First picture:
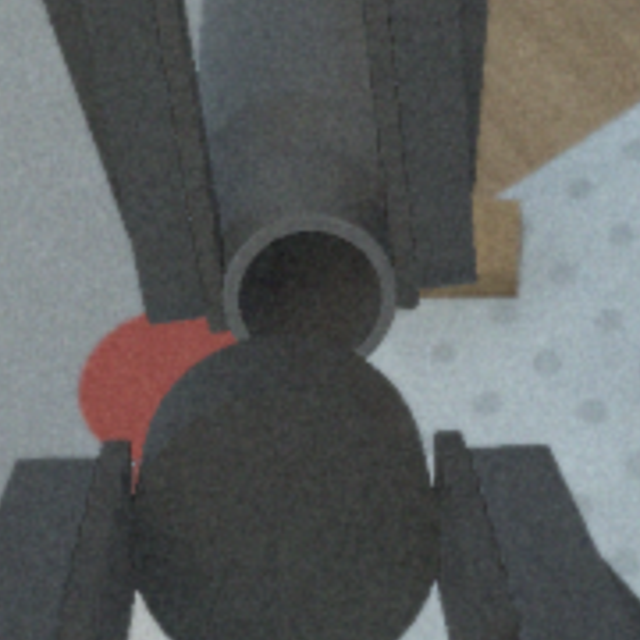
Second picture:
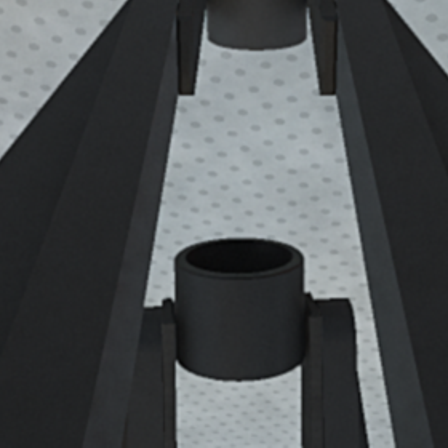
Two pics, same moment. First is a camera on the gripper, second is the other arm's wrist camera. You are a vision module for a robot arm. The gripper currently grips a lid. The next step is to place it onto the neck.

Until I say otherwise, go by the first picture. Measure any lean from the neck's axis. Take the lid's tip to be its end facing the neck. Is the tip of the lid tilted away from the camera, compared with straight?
Yes
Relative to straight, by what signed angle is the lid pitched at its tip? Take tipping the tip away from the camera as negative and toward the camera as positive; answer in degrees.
-8°
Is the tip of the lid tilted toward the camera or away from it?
away
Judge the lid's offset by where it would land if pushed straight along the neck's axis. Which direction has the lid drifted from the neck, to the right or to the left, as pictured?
It has drifted to the left.
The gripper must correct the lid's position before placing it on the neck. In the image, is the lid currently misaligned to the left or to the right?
To the left
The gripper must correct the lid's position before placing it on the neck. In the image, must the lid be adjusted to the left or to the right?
To the right
